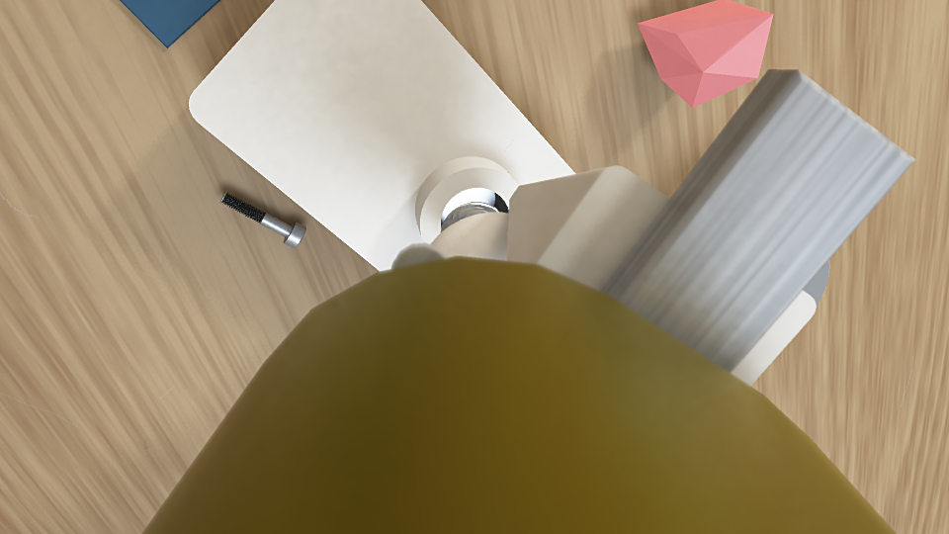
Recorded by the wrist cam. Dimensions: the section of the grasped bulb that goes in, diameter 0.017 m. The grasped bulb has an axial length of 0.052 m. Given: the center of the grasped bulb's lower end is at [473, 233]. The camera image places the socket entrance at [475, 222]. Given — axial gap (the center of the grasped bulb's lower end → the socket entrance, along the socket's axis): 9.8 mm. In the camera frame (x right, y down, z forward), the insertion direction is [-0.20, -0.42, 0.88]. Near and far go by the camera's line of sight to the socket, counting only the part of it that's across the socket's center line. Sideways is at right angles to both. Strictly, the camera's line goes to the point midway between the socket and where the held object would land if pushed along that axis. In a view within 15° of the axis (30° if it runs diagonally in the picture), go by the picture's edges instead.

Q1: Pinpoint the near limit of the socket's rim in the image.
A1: [459, 192]

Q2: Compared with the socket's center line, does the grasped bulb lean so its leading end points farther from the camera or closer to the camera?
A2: Farther

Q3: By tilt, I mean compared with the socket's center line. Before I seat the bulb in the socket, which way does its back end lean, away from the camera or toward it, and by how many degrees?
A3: Toward the camera, by 5 degrees.

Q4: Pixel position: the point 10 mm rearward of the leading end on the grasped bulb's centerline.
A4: [478, 247]

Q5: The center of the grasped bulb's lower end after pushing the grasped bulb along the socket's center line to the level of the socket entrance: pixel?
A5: [466, 219]

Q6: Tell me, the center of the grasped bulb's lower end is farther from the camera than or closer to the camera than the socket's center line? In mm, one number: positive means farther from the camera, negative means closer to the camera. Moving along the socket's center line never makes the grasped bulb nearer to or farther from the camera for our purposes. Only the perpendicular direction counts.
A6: -2.0

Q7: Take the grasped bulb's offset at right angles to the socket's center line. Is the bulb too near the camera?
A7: Yes

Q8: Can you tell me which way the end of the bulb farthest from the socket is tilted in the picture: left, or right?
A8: Left

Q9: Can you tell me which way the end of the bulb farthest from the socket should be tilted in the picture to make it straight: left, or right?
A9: Right

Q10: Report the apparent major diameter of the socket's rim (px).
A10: 71

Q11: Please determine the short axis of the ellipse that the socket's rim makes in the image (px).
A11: 64

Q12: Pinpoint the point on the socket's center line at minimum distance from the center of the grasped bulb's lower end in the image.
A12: [483, 236]

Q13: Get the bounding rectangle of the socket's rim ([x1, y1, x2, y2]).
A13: [441, 188, 510, 254]
